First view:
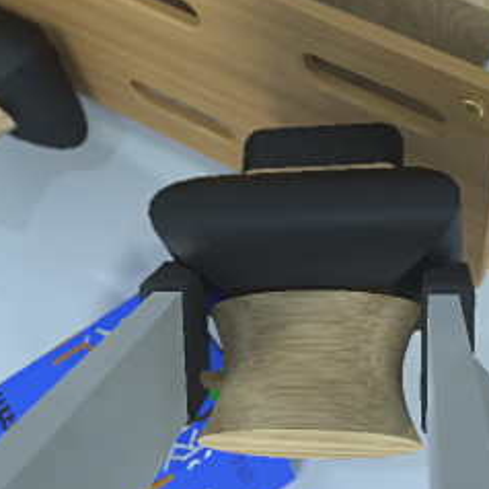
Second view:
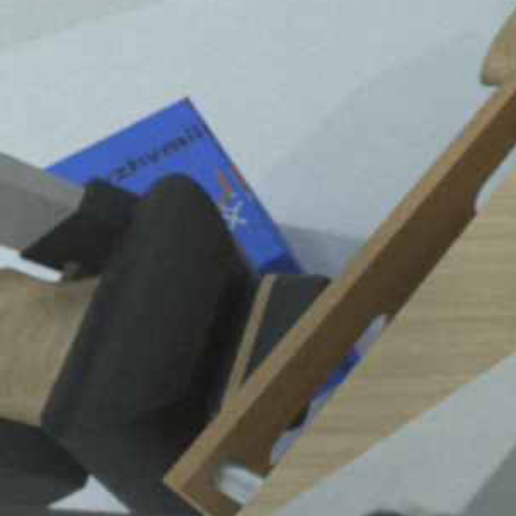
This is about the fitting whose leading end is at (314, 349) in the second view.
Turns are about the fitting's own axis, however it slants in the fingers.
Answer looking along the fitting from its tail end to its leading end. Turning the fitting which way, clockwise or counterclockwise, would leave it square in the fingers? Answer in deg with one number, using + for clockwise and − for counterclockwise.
4
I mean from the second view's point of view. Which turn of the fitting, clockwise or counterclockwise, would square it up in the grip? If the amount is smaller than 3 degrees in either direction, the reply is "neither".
Counterclockwise
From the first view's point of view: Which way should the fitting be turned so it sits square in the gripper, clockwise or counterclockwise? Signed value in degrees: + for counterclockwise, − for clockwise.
-4
